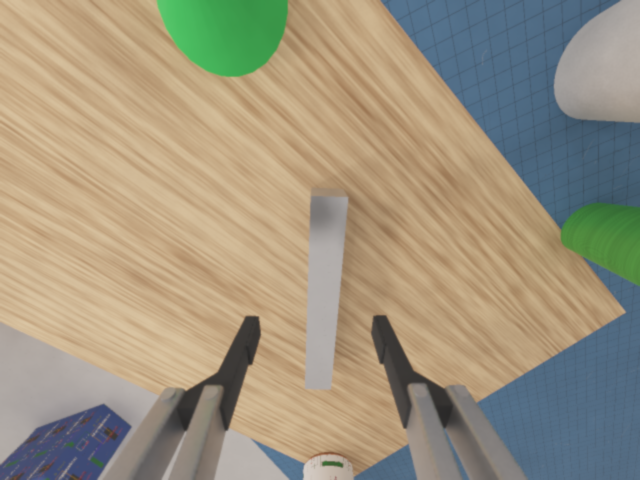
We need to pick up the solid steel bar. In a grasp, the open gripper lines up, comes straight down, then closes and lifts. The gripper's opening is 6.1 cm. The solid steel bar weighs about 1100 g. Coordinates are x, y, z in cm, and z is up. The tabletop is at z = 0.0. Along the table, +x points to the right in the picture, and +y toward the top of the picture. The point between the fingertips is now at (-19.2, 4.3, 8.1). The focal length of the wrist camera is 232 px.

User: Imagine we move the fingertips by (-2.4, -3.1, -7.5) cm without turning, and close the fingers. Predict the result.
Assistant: A finger hits the solid steel bar on the way in.

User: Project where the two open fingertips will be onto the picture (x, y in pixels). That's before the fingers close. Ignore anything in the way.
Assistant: (256, 292) and (324, 292)

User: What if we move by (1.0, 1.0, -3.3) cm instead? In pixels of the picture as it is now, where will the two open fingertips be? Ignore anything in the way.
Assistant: (284, 277) and (376, 277)

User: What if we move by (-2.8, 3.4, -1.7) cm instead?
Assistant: (211, 256) and (320, 256)

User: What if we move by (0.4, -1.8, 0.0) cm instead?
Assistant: (270, 349) and (376, 348)

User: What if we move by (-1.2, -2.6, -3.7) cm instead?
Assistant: (258, 317) and (341, 316)
